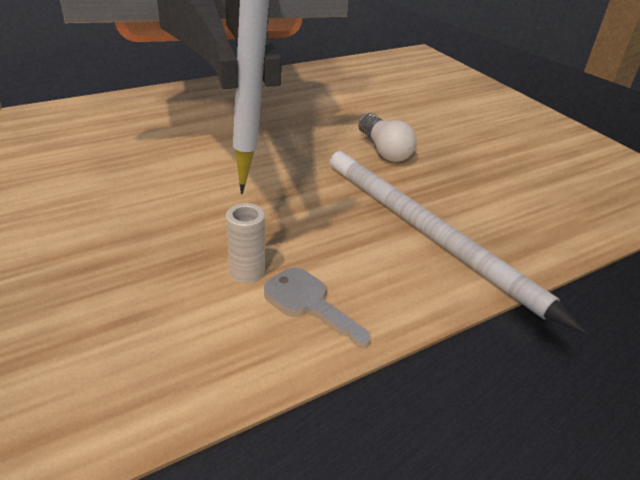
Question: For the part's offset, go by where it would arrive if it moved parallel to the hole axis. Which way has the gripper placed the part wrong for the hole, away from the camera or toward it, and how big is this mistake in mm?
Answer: Away from the camera, 8 mm.

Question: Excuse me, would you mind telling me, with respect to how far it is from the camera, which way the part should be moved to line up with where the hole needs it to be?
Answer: Nearer the camera

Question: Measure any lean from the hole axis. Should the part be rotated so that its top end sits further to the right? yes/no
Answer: no

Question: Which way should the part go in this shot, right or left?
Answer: It should go right.

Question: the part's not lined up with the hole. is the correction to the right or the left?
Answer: to the right
